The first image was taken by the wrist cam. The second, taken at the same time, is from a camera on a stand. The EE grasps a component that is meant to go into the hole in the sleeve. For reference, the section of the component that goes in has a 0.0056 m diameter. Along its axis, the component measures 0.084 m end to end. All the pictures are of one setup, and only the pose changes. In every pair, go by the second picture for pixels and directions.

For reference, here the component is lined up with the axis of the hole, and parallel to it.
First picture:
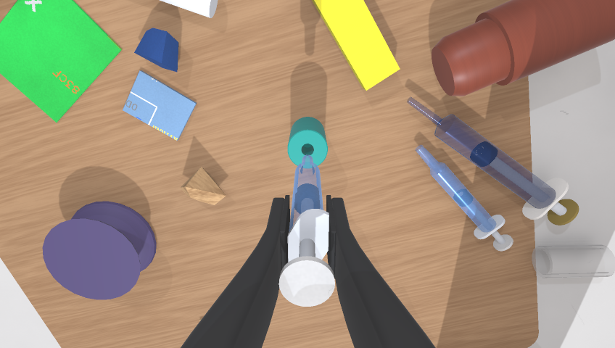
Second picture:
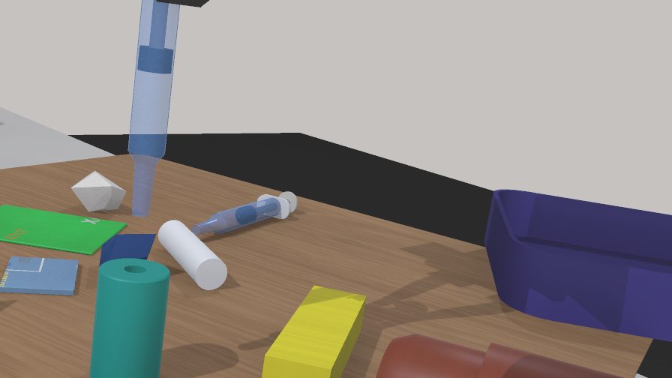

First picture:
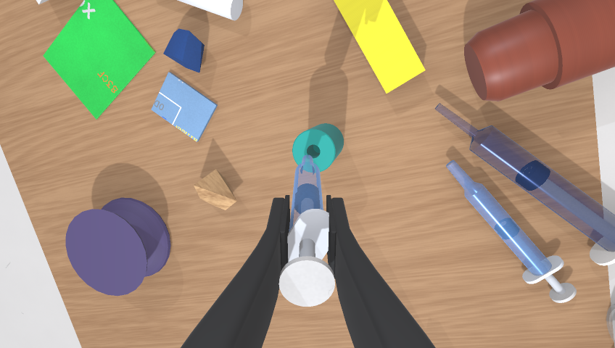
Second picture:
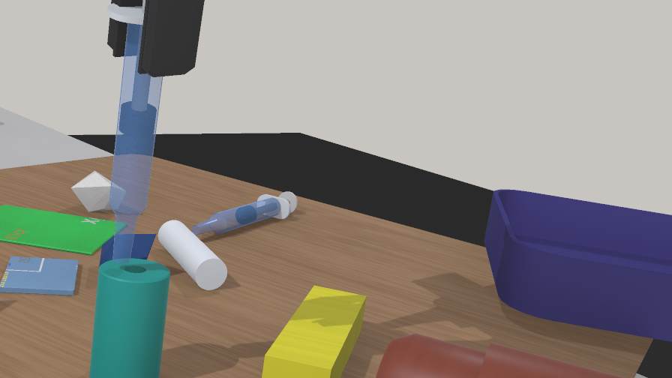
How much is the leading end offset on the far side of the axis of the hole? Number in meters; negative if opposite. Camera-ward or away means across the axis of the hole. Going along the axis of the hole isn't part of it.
-0.0002
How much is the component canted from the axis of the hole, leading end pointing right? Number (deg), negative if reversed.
-1
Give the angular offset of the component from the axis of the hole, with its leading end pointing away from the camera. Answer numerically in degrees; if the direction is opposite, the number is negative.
14

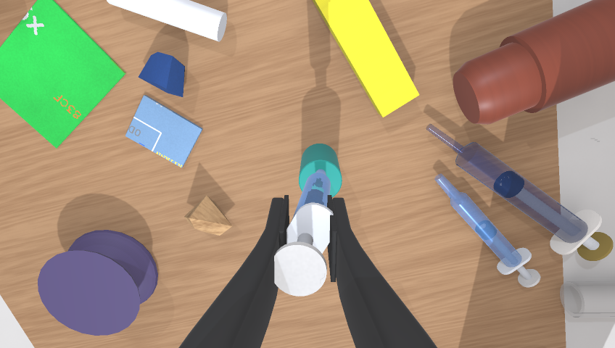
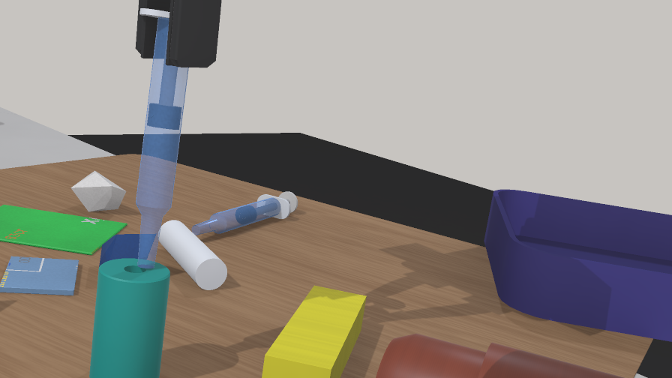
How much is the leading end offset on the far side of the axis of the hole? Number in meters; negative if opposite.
0.0018
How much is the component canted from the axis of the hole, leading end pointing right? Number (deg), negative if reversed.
-1
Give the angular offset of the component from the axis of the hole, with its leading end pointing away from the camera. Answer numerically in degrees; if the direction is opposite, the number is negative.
-6

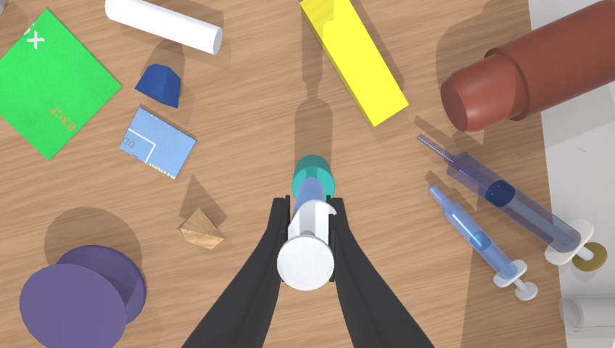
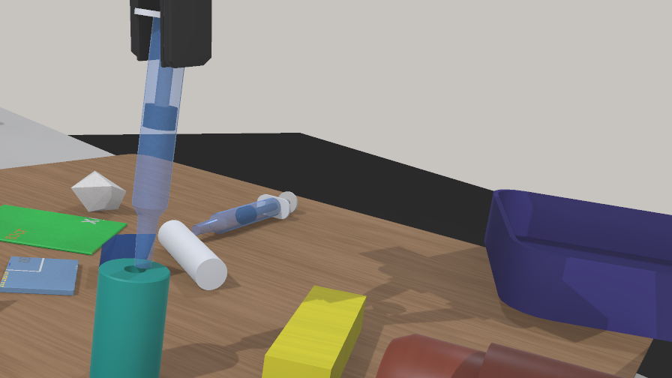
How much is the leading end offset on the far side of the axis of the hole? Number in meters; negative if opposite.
0.0023
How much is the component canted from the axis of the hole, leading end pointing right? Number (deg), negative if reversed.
-1
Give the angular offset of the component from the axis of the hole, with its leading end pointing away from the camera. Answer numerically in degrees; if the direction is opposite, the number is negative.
-2

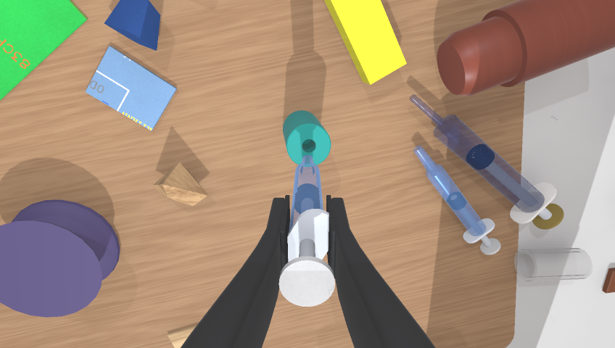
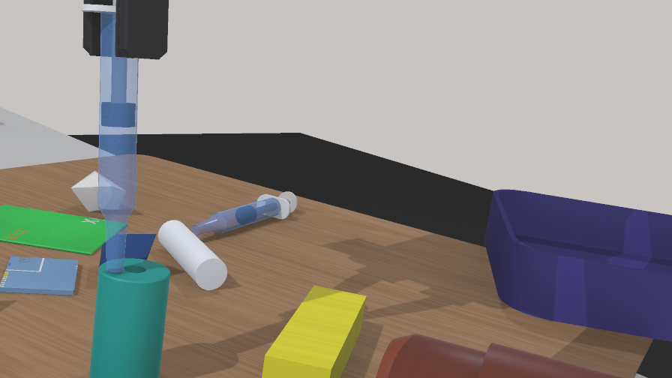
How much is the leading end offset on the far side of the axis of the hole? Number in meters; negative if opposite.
-0.0031
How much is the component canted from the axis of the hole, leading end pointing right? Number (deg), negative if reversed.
4
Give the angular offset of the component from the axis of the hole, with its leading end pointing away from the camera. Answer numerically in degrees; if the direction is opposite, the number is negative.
-6

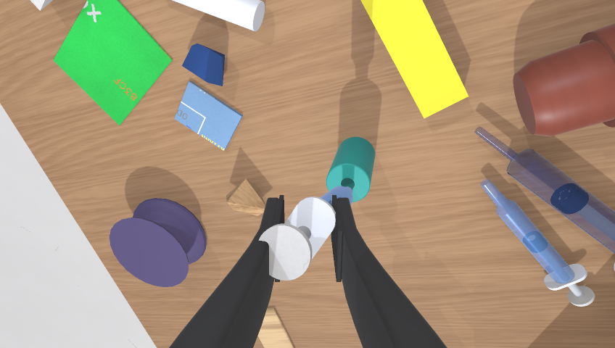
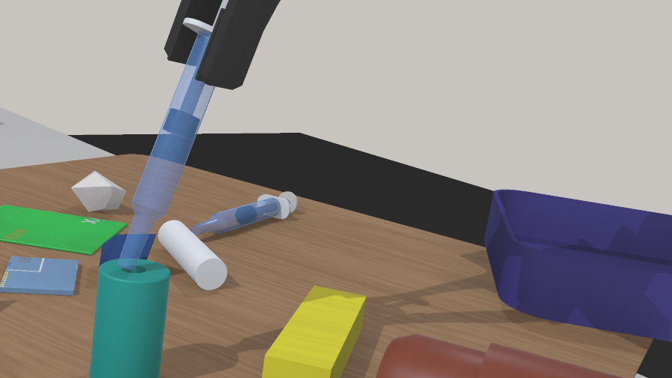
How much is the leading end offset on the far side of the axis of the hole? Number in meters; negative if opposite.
-0.0019
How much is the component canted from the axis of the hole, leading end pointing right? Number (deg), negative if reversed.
-16
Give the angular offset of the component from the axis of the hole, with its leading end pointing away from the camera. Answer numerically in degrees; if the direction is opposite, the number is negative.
-14
